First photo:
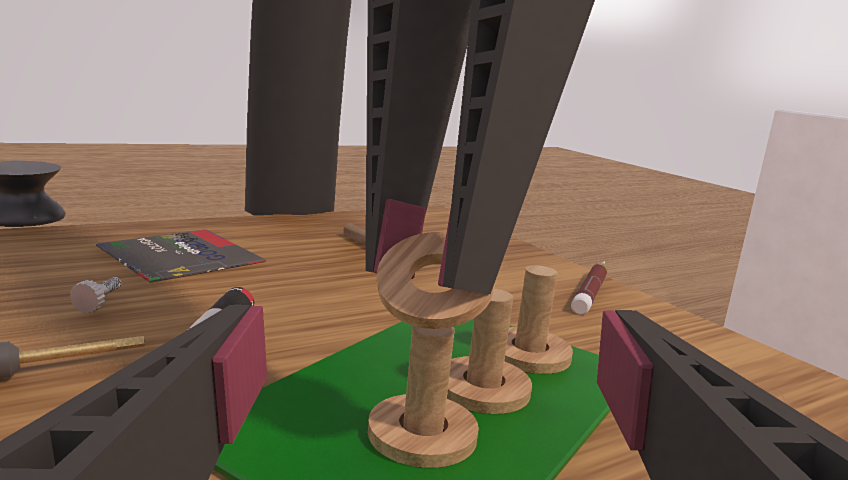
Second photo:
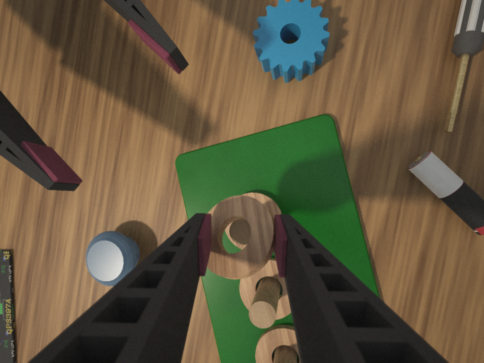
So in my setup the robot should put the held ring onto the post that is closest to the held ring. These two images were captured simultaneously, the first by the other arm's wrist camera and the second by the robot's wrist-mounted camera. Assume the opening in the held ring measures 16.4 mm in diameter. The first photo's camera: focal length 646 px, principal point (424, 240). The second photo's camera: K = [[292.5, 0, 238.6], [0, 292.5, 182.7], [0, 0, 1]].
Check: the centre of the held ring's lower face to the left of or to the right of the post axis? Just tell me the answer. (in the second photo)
right
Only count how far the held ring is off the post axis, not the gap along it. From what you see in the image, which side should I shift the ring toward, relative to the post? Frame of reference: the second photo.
The left
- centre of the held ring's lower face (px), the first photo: (436, 283)
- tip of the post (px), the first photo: (433, 327)
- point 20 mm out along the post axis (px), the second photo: (233, 239)
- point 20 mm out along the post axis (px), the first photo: (439, 267)
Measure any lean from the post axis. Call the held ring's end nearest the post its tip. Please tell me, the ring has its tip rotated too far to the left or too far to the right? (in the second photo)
Too far to the right.
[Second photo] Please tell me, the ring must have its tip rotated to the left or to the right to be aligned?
To the left.
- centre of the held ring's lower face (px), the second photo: (238, 237)
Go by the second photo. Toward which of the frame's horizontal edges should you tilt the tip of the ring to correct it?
Toward the top edge
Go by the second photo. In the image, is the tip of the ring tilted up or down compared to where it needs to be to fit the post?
down
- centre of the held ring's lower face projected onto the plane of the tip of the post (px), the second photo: (244, 231)
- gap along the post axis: 0.015 m
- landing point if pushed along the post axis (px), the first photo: (431, 326)
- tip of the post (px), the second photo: (242, 231)
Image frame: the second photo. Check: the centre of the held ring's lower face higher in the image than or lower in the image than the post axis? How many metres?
0.000 m
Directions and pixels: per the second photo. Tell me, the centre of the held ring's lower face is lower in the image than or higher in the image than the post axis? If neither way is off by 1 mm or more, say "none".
none
